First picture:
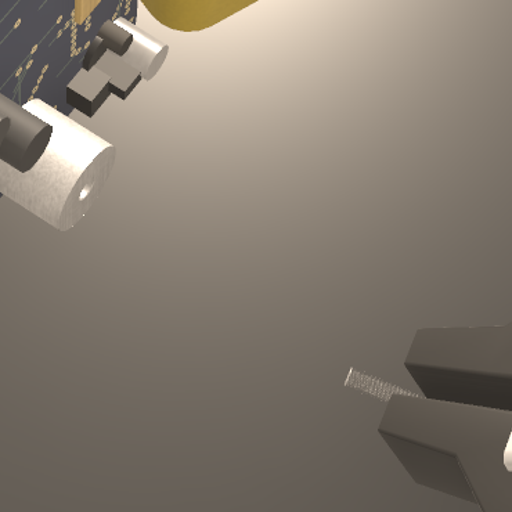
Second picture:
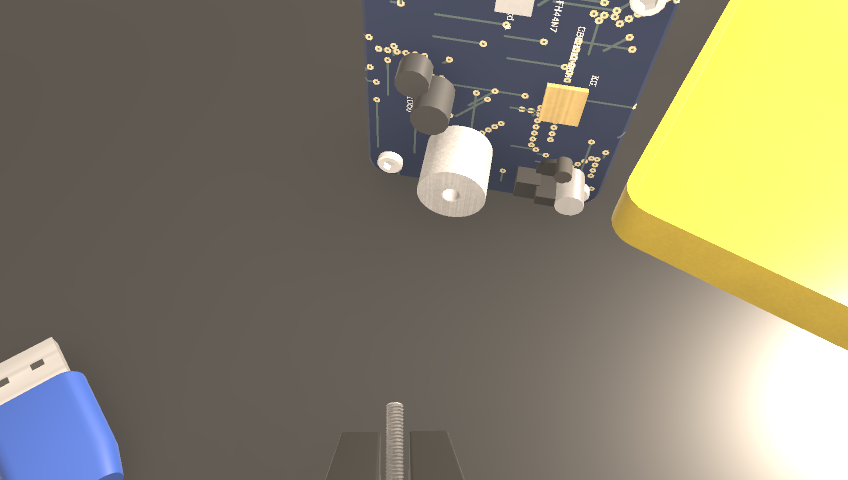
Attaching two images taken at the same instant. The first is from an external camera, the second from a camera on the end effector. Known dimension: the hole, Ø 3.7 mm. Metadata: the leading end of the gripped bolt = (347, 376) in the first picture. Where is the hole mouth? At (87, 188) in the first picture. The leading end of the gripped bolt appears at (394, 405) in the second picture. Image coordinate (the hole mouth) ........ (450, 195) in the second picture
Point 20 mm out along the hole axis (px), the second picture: (435, 274)
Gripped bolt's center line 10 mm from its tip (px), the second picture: (394, 464)
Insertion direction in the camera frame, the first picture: [-0.83, -0.54, 0.18]
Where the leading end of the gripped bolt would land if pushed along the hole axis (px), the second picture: (438, 195)
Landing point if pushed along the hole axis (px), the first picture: (77, 203)
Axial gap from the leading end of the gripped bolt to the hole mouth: 46.9 mm
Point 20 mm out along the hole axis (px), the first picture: (200, 260)

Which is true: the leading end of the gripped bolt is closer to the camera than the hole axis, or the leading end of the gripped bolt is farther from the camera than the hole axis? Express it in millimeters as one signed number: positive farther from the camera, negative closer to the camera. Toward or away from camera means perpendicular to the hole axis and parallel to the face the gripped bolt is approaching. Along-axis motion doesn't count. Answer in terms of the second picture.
0.7

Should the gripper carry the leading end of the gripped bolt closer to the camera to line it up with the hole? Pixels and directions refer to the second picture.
Yes
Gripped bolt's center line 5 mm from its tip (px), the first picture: (380, 389)

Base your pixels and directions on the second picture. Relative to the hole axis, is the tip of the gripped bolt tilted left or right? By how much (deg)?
Left, 11°

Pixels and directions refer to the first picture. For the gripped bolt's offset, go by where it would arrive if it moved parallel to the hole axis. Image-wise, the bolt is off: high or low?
Low

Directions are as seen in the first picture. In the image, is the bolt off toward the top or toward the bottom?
Bottom
